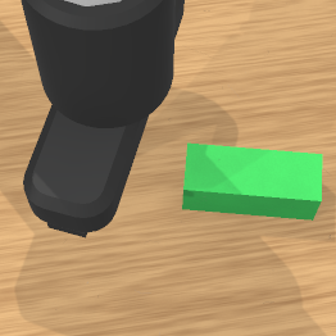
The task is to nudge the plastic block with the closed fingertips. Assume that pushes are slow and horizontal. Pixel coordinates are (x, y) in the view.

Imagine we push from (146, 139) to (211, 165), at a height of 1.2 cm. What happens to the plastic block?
It slides along with almost no turn.
